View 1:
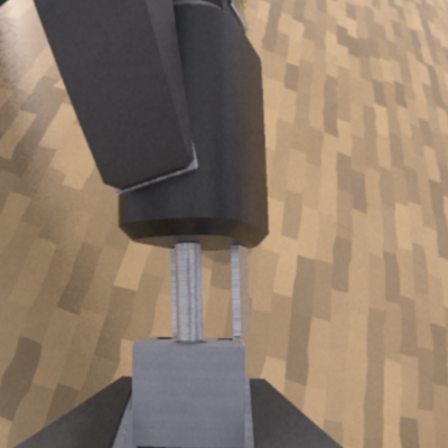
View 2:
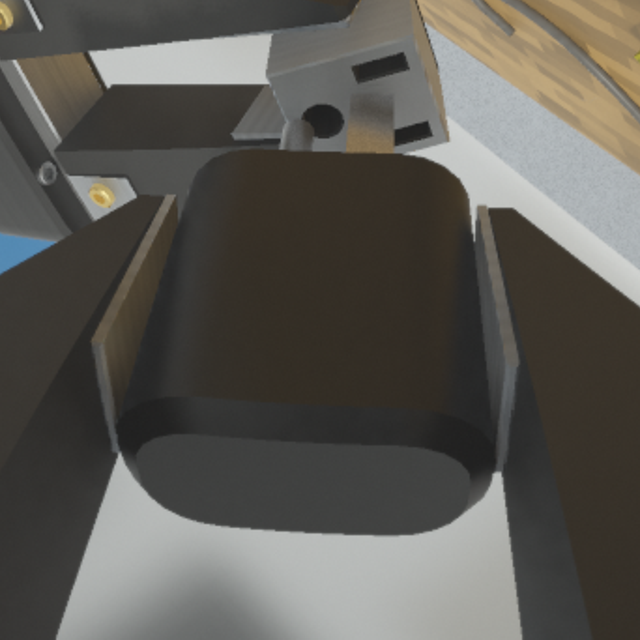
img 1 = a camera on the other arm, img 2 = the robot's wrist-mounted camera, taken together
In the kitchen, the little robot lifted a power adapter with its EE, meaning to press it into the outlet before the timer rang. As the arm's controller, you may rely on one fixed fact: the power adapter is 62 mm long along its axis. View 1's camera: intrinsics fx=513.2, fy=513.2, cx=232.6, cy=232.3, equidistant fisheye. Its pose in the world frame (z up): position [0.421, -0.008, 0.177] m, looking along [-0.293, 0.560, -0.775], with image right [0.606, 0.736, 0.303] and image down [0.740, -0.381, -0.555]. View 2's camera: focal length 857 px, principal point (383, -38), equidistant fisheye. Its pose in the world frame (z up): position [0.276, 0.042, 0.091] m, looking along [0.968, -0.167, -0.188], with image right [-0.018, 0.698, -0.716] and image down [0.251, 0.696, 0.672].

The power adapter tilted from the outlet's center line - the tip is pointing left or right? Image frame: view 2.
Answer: right
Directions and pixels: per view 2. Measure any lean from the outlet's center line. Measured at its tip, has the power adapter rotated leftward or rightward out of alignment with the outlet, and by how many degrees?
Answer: Rightward, 3°
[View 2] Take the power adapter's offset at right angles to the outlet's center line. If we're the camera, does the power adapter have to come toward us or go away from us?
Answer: toward us
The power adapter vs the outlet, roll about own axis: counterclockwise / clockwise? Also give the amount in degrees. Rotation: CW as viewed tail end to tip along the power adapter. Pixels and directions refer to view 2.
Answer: clockwise, 18°
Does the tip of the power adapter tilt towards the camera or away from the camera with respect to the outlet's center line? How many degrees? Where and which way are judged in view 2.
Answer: away, 1°
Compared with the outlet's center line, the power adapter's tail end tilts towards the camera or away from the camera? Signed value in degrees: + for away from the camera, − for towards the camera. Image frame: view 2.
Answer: -1
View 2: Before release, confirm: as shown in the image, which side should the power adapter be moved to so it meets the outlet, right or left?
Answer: Right
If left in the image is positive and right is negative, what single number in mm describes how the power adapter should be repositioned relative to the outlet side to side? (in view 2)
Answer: -3.3 mm
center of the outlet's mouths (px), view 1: (192, 340)
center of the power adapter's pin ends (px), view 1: (202, 338)
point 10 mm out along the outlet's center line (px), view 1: (193, 289)
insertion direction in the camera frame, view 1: [-0.01, 0.99, -0.15]
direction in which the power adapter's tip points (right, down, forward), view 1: [0.03, 0.99, -0.12]
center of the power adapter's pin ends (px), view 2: (337, 131)
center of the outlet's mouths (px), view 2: (360, 111)
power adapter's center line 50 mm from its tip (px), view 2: (310, 400)
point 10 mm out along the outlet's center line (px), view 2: (360, 152)
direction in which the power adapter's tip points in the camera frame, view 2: [0.01, -0.40, 0.92]
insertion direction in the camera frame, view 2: [-0.03, -0.42, 0.91]
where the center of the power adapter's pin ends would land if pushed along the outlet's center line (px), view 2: (337, 129)
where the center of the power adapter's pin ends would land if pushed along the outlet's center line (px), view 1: (202, 341)
